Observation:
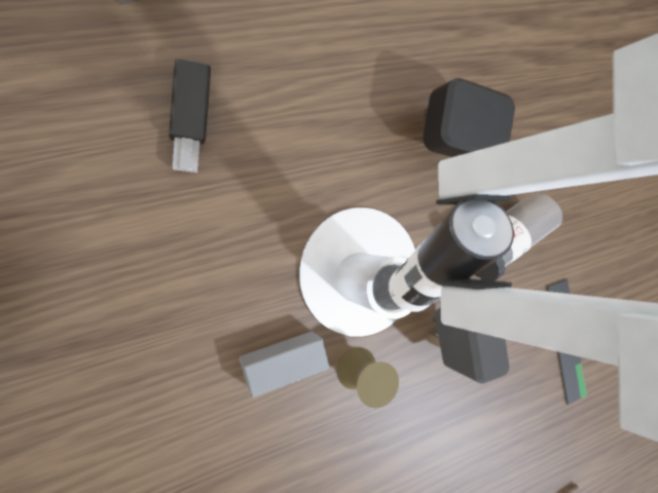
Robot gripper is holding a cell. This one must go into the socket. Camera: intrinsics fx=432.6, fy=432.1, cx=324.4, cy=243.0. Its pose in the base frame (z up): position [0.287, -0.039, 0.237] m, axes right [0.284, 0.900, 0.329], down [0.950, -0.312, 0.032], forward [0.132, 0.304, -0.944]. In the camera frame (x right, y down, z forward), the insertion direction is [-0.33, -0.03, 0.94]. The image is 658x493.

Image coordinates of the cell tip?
[411, 288]

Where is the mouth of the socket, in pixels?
[395, 287]

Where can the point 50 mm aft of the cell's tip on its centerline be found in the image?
[456, 250]

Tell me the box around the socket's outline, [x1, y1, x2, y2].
[374, 264, 415, 310]

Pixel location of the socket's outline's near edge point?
[374, 282]

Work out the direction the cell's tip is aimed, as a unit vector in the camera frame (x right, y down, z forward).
[-0.13, 0.37, 0.92]

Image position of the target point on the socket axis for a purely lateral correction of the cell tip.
[410, 291]

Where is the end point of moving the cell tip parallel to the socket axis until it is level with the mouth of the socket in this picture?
[395, 285]

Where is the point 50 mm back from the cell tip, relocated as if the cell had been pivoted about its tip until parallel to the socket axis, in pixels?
[485, 307]

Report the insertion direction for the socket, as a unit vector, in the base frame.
[0.00, 0.00, -1.00]

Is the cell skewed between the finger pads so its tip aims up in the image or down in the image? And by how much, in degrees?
Down, 21 degrees

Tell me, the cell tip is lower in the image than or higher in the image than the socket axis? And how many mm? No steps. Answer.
Higher, 1.3 mm

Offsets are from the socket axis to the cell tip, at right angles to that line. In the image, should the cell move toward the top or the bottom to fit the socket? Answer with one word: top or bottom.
bottom

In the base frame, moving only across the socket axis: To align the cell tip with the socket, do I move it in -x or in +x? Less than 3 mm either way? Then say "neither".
neither

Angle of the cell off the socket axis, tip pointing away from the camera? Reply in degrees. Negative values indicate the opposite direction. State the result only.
+17

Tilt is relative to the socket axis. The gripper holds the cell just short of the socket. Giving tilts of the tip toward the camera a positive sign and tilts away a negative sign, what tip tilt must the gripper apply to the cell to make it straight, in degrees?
+17°

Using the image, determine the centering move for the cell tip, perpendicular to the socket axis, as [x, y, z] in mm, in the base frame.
[1.2, -0.6, 0.0]

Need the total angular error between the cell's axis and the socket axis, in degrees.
26 degrees

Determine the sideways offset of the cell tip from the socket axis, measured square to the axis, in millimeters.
1.3 mm
